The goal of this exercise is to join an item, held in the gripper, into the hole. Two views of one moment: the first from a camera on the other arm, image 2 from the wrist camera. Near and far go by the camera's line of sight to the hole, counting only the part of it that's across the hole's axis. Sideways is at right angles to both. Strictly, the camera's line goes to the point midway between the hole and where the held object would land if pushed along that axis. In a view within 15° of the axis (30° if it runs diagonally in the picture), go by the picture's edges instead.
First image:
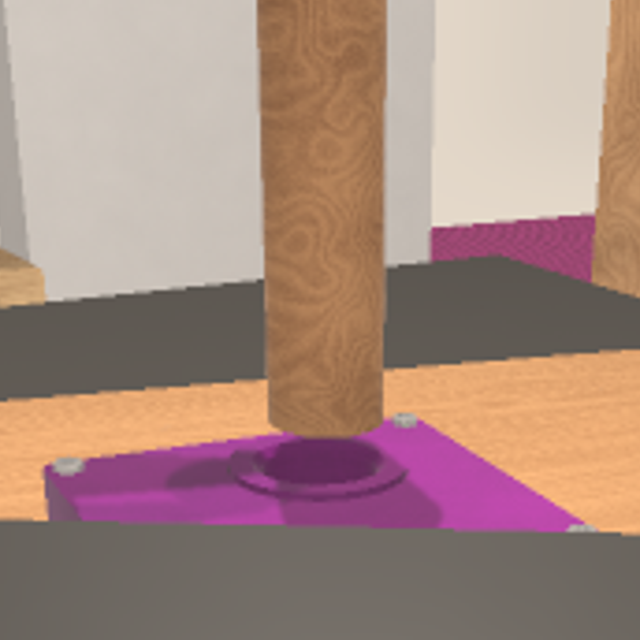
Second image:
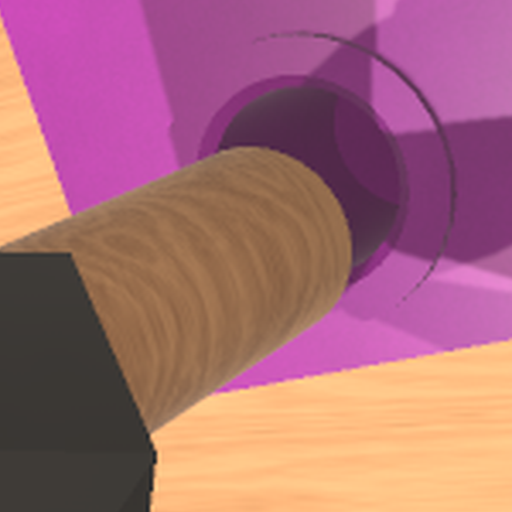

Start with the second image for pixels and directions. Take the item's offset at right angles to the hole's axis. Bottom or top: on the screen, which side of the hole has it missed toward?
bottom
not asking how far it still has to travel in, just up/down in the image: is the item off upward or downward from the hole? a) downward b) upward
a
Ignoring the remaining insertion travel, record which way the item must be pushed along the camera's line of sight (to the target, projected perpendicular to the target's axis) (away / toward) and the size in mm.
Toward, 5.5 mm
